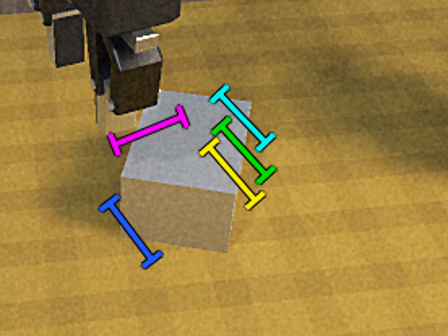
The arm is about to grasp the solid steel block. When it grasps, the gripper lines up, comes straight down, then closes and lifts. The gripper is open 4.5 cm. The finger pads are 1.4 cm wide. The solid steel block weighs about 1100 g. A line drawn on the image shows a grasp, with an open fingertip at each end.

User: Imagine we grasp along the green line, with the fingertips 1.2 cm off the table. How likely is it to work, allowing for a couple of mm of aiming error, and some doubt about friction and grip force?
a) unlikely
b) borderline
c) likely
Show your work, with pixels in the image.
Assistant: Open fingertips: (221, 125) and (265, 175)
Way in: clear.
The fingers overlap it by 2.7 cm from their tips.
They meet a corner or a slope.
That's too steep for friction to hold.
Answer: a
